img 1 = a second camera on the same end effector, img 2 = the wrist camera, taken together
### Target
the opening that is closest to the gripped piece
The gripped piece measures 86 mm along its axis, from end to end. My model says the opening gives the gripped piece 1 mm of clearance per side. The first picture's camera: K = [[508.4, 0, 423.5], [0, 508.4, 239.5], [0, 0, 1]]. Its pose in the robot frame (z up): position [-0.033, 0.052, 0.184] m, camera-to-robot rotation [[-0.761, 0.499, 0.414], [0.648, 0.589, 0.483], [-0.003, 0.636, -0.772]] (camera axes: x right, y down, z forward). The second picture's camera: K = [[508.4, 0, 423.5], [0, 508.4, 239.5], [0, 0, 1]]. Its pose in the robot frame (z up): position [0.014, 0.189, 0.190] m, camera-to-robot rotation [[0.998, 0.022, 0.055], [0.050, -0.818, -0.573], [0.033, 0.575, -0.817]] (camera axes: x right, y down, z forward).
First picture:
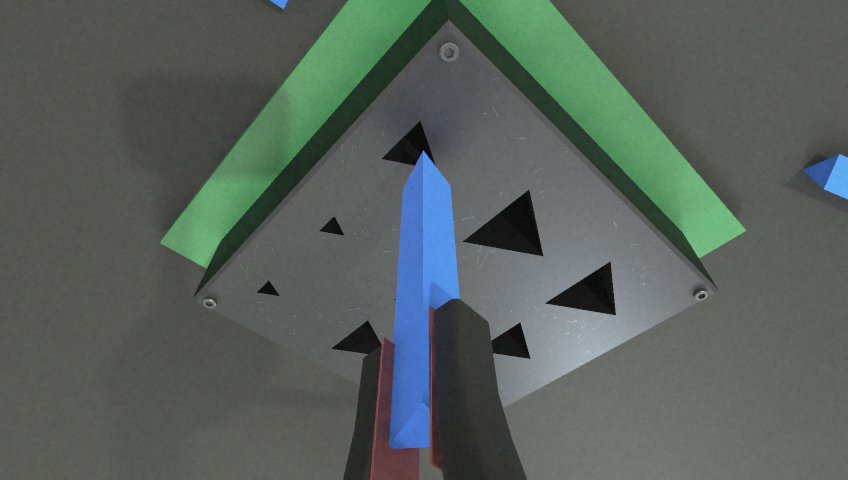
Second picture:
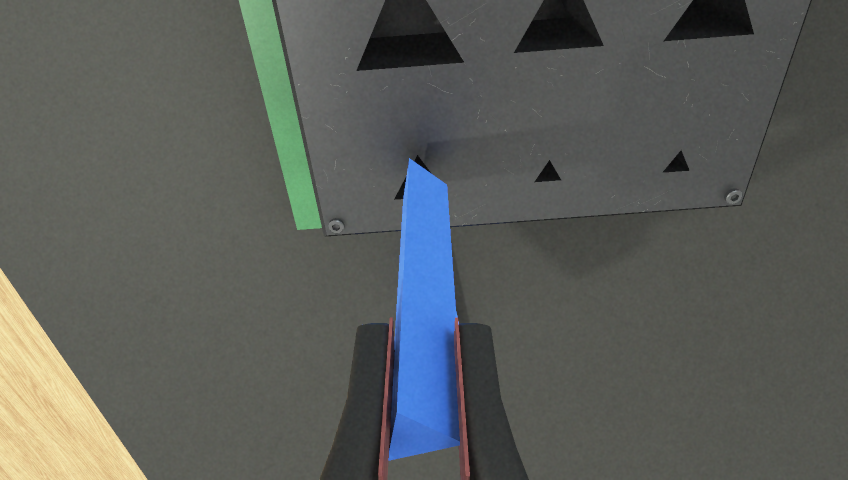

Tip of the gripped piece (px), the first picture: (425, 175)
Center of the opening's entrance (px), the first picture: (412, 150)
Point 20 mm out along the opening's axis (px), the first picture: (411, 186)
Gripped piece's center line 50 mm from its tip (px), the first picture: (426, 287)
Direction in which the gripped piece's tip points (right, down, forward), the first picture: [0.00, -0.60, 0.80]
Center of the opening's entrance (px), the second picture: (419, 183)
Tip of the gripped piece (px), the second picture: (419, 181)
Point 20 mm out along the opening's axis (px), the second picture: (421, 217)
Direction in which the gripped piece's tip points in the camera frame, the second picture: [0.00, -0.60, 0.80]
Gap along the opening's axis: 8 mm
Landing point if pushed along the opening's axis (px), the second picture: (419, 168)
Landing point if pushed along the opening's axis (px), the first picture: (425, 161)
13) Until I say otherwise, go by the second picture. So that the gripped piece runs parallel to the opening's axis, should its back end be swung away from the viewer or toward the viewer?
Toward
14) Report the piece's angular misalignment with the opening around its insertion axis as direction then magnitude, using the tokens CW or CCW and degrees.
CCW 18
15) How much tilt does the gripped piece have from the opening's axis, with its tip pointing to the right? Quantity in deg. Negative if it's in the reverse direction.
+2
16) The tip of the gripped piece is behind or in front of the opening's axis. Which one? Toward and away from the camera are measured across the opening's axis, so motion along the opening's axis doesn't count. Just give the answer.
In front
